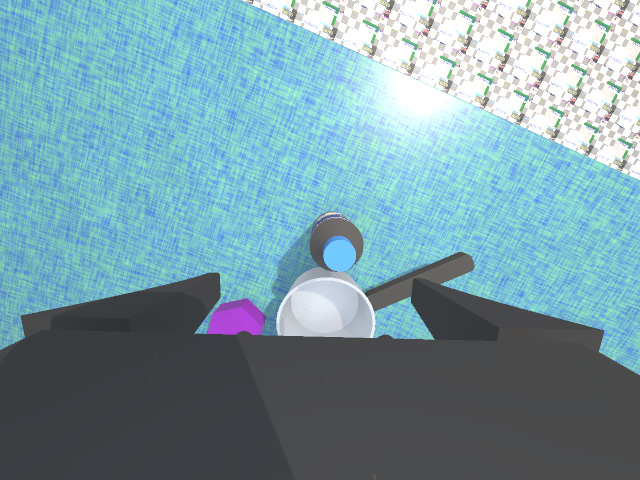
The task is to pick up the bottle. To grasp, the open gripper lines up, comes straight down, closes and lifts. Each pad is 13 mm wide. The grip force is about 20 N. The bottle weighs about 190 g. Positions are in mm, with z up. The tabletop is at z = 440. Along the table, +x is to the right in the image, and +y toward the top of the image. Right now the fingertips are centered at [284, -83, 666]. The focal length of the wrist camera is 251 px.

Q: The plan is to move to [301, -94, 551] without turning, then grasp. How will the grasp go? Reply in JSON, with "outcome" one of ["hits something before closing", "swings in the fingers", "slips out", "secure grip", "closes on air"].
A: {"outcome": "secure grip"}

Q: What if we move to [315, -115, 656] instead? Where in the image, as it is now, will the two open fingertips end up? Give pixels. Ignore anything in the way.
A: [288, 331] and [457, 335]

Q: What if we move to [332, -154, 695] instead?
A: [316, 460] and [532, 465]

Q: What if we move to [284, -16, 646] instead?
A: [225, 151] and [406, 156]

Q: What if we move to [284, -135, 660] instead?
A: [231, 367] and [401, 371]
